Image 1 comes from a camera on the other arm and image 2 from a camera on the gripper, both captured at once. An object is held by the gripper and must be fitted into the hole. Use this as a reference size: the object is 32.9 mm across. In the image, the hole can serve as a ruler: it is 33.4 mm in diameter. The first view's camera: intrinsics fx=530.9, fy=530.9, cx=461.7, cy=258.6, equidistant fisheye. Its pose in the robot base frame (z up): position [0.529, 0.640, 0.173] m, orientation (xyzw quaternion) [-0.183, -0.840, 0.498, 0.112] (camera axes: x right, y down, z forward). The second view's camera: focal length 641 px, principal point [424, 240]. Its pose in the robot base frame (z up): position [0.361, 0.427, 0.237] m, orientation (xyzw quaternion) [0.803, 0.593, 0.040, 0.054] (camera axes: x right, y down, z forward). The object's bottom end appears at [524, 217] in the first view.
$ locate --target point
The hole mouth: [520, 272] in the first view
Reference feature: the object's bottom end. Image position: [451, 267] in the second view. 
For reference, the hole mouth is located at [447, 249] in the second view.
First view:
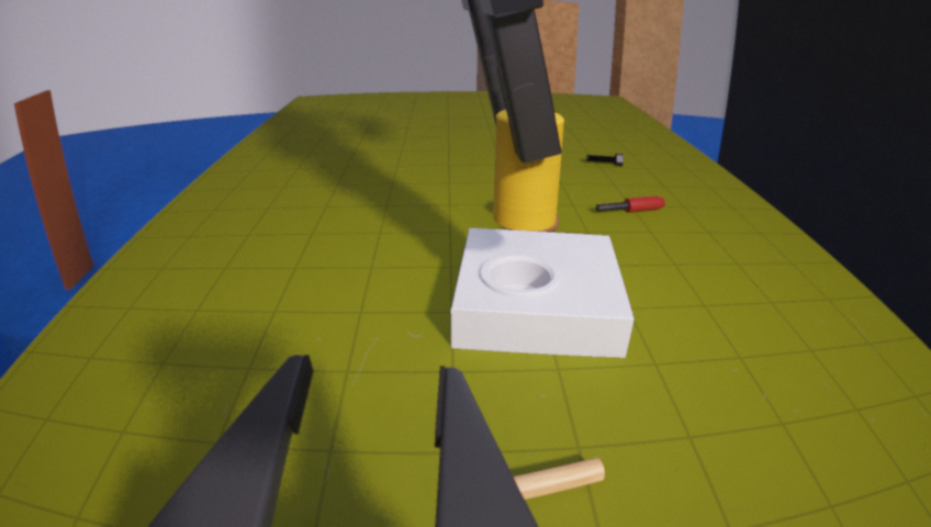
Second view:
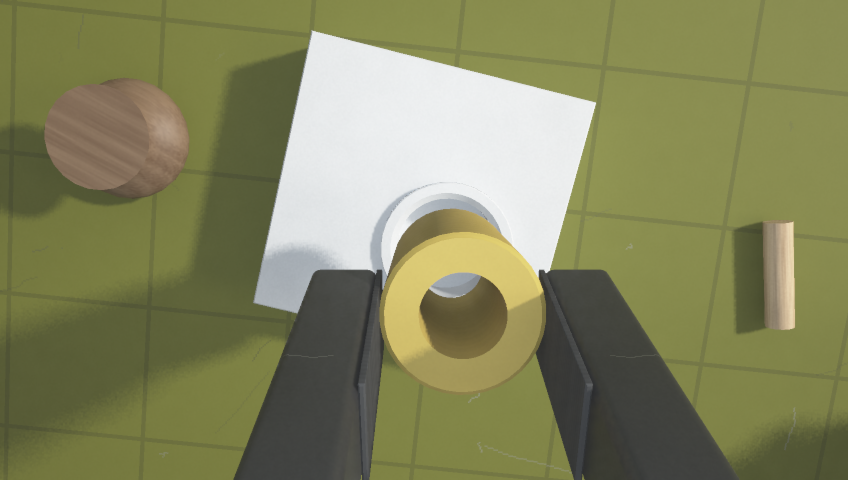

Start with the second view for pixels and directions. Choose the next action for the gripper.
It's lined up and straight, so push it straight in.
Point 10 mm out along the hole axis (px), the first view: [521, 256]
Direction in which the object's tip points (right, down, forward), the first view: [-0.01, 0.88, 0.48]
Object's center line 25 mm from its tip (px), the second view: [455, 285]
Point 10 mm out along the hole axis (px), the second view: [448, 254]
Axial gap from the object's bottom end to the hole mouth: 32.7 mm
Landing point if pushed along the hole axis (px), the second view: [447, 249]
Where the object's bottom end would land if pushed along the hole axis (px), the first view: [520, 272]
